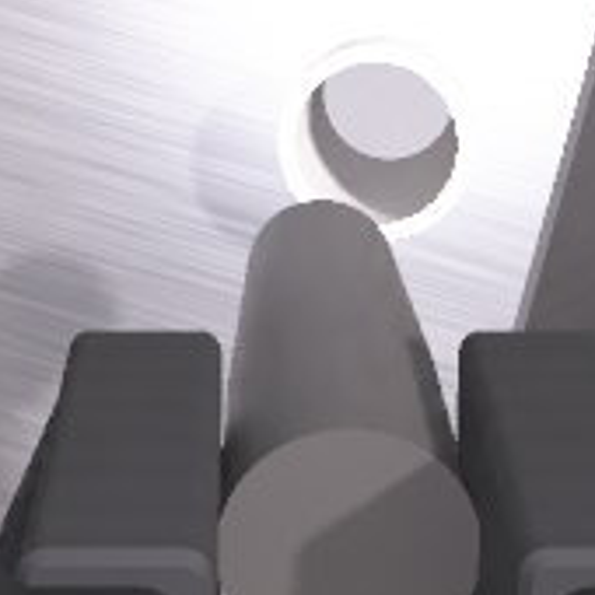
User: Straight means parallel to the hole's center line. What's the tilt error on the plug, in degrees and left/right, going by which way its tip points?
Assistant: 6° left
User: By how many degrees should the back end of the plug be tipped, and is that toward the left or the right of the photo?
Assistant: 6°, toward the left.
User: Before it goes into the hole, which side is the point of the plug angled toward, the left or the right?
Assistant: It's angled toward the left.
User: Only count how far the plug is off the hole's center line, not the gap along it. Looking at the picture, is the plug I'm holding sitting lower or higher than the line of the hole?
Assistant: lower
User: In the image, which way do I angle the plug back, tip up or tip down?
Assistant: Tip down
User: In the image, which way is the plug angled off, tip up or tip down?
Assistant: Tip up
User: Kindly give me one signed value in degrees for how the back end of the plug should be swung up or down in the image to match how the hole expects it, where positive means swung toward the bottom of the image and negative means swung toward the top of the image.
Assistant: -11°
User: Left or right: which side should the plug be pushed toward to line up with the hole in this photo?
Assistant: right
